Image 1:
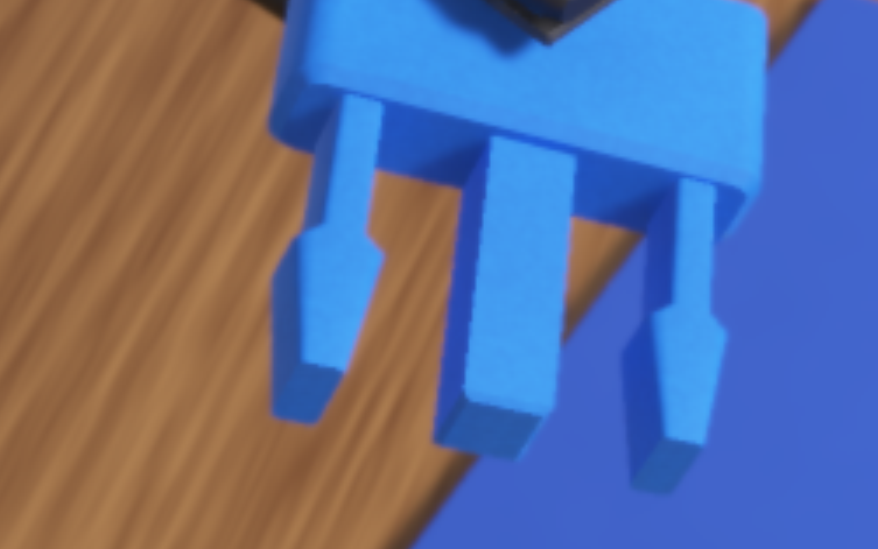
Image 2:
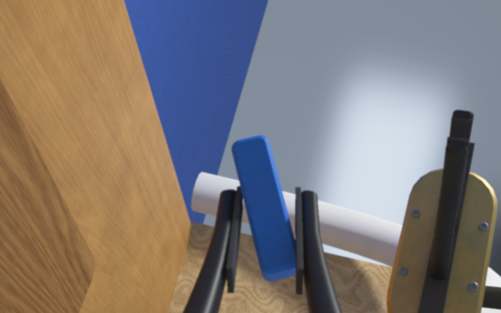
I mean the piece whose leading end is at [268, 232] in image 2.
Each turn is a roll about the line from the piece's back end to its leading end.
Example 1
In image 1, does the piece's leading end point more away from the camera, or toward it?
Toward
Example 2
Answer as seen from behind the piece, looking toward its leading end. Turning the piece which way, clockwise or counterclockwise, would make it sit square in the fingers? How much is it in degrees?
Clockwise, 15°
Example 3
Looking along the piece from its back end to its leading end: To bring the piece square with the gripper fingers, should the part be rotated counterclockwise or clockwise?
Clockwise
